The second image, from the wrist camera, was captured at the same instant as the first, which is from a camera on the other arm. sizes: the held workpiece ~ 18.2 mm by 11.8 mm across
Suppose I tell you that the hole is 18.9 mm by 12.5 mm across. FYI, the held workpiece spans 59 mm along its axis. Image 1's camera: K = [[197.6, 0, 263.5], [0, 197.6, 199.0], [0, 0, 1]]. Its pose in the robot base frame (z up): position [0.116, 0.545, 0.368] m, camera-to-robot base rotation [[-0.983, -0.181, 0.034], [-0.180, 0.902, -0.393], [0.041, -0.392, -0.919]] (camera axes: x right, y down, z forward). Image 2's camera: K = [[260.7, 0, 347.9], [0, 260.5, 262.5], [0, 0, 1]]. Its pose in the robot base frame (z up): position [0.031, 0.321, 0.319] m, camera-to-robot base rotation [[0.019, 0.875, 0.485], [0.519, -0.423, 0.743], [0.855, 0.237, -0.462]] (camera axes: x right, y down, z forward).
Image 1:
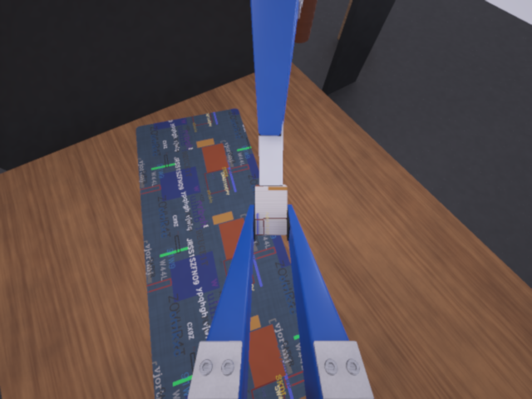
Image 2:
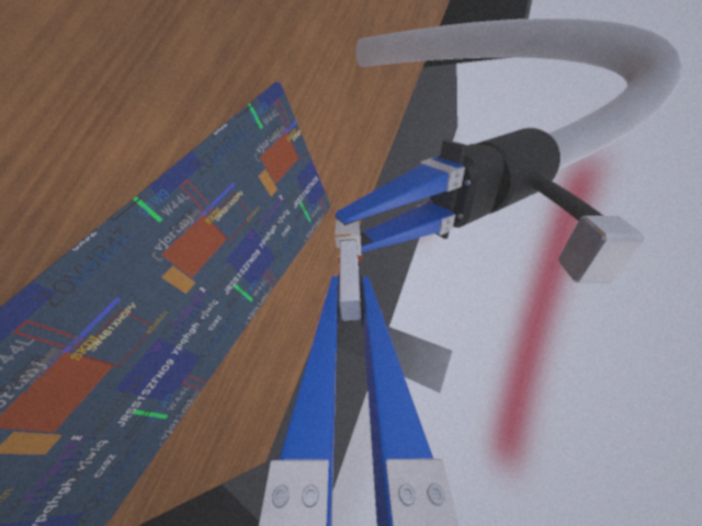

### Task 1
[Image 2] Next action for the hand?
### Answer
It's lined up and straight, so push it straight in.
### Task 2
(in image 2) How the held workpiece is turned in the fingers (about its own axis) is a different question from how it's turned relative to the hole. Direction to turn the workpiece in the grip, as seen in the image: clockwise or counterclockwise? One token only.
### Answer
clockwise
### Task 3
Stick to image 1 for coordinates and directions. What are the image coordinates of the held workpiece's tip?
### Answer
[270, 185]
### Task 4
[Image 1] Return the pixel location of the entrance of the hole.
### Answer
[270, 185]
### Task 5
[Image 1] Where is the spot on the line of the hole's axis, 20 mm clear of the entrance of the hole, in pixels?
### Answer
[270, 160]
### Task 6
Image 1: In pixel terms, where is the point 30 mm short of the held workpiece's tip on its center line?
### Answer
[270, 147]
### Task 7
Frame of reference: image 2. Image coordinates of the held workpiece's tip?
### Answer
[348, 250]
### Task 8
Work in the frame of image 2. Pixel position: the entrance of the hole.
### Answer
[348, 249]
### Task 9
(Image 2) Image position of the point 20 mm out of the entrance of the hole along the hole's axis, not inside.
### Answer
[349, 266]
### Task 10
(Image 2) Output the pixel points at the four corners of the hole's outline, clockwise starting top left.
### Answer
[339, 240], [356, 238], [357, 259], [341, 260]
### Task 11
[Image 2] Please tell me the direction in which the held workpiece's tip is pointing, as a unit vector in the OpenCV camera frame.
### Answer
[-0.01, -0.63, 0.77]
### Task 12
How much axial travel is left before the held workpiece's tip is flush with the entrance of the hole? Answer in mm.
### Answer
0.2 mm
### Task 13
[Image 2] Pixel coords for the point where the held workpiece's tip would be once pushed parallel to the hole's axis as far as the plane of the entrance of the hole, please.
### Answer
[348, 249]
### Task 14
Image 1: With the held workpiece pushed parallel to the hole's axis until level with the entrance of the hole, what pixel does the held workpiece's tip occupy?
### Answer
[270, 185]
